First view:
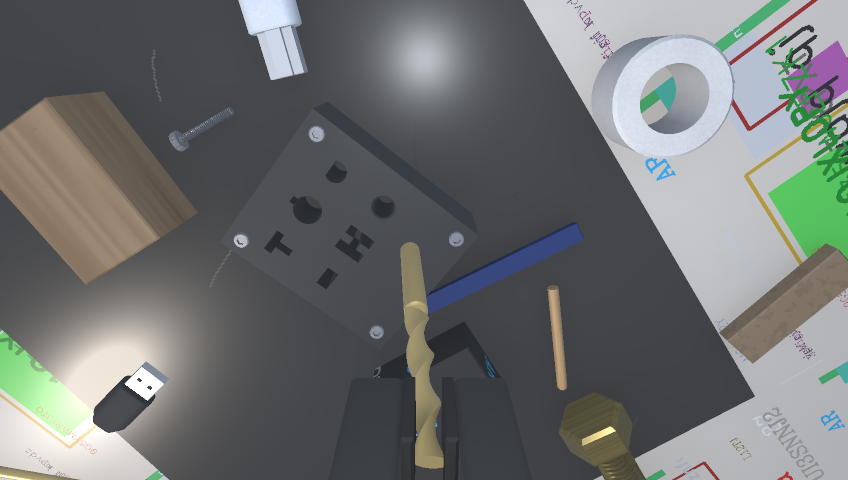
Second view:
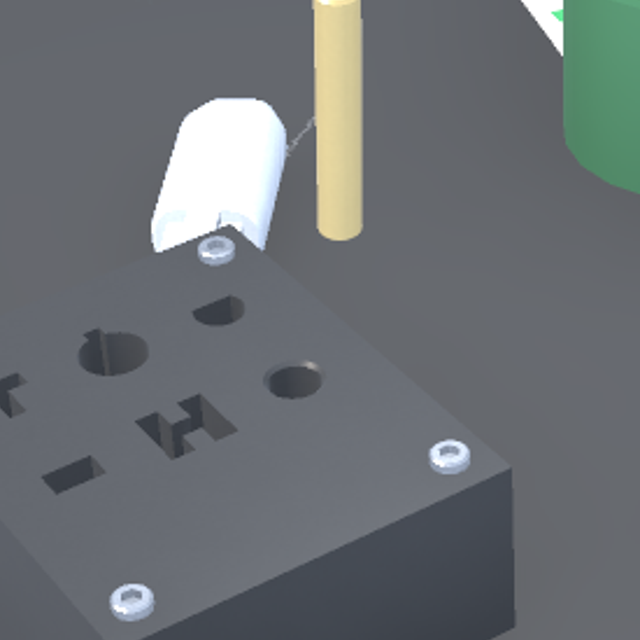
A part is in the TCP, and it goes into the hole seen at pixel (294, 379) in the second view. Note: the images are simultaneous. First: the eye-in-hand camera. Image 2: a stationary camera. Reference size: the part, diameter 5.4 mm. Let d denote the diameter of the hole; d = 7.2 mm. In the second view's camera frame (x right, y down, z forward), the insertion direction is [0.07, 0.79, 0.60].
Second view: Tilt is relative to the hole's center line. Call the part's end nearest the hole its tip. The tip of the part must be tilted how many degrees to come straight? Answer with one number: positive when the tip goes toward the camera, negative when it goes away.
+4°
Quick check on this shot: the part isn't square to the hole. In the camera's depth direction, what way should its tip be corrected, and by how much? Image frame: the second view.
Toward the camera, 4°
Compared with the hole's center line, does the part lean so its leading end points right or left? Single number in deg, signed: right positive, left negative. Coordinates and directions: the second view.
-2
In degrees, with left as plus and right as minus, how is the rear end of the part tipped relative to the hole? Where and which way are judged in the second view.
-2°
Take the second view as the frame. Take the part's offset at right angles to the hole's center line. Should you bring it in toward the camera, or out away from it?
Out away from it
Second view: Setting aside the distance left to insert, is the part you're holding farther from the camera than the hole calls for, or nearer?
Nearer
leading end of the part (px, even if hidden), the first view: (409, 250)
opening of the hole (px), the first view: (383, 207)
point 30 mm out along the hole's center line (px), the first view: (375, 237)
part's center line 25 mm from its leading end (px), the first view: (414, 292)
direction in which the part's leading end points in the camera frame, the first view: [-0.07, -0.39, 0.92]
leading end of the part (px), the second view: (340, 229)
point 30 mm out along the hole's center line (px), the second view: (278, 183)
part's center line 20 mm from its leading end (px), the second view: (338, 93)
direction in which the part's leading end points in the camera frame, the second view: [0.03, 0.75, 0.66]
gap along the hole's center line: 28 mm
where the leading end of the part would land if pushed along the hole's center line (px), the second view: (352, 412)
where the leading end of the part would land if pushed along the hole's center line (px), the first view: (412, 220)
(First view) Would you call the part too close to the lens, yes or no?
No
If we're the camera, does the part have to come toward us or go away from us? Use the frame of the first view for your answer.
toward us
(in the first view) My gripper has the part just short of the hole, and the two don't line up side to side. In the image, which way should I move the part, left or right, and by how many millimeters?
Left, 10 mm
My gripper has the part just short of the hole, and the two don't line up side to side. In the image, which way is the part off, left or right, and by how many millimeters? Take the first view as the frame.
Right, 10 mm
